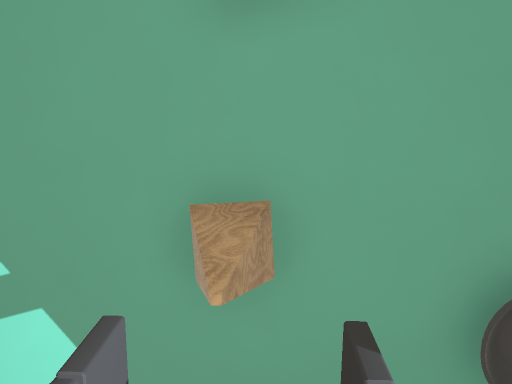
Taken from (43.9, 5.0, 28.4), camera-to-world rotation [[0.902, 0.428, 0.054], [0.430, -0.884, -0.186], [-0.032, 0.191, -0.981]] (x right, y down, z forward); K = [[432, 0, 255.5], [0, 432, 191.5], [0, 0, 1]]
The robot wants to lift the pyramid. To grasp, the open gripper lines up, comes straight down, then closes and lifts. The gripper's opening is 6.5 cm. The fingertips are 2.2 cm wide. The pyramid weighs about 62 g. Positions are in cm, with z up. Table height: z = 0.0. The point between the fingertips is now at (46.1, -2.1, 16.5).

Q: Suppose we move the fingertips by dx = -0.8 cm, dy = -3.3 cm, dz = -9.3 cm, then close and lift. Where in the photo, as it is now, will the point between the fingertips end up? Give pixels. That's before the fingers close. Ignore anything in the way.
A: (207, 301)

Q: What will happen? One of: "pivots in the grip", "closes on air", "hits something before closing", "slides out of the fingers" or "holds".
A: holds

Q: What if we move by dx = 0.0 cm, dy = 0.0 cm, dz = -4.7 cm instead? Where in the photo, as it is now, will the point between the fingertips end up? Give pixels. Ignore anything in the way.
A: (243, 290)

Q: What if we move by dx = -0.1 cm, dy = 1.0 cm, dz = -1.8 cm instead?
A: (247, 301)

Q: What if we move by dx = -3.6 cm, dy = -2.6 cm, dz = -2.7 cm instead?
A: (121, 330)

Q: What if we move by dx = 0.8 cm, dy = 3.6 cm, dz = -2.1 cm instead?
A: (306, 241)

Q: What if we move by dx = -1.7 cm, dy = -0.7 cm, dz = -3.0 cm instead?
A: (190, 306)

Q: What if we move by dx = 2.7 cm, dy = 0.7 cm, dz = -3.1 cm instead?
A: (314, 322)

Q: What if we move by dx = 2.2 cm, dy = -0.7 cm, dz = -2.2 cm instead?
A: (286, 361)
